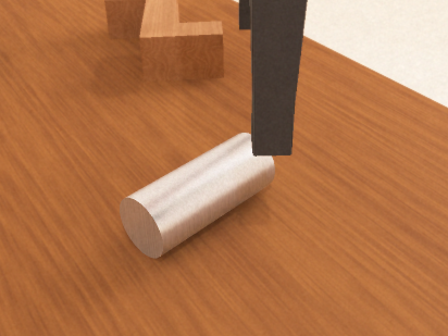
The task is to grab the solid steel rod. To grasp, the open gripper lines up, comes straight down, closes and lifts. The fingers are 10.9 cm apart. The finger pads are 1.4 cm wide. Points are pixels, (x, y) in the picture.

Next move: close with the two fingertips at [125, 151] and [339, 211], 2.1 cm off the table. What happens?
It slips out of the fingers as they lift.
